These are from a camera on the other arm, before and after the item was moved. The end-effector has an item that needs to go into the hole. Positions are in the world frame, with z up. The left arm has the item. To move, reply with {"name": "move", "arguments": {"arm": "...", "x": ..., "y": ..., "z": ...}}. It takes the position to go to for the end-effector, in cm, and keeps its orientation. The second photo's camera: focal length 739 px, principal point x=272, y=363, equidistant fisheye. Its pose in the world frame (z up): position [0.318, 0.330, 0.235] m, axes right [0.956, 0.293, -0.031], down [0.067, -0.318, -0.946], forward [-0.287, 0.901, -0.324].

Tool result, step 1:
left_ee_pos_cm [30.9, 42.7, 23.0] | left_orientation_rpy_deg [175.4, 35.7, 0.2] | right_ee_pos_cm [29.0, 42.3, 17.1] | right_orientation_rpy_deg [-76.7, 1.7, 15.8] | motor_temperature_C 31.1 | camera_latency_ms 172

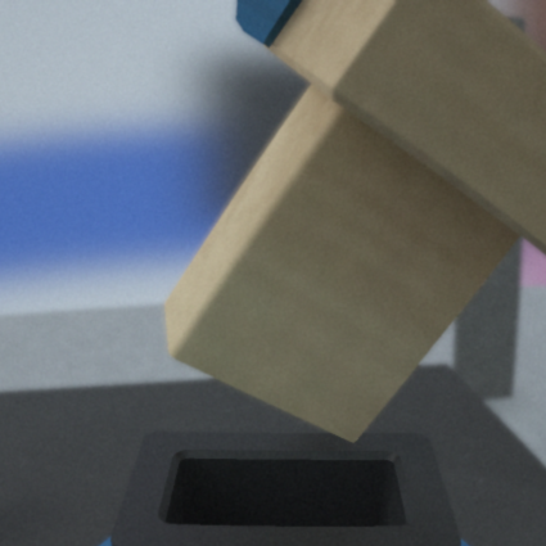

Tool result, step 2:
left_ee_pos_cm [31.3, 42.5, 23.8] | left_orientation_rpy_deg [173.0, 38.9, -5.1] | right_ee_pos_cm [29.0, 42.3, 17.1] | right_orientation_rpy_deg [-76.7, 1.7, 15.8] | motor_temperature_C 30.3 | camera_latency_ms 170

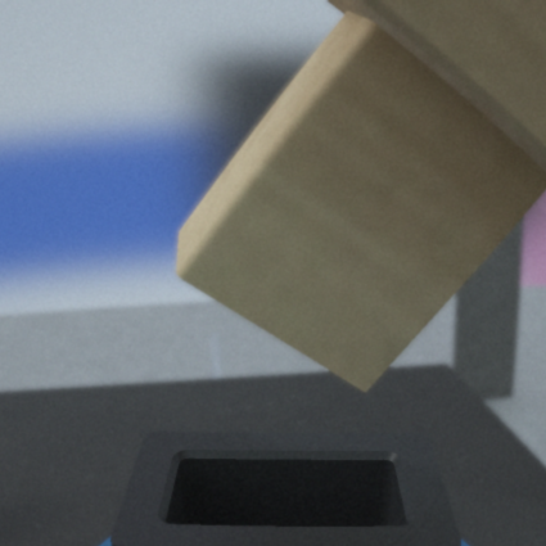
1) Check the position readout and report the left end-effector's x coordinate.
31.3 cm
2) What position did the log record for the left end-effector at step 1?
[30.9, 42.7, 23.0]
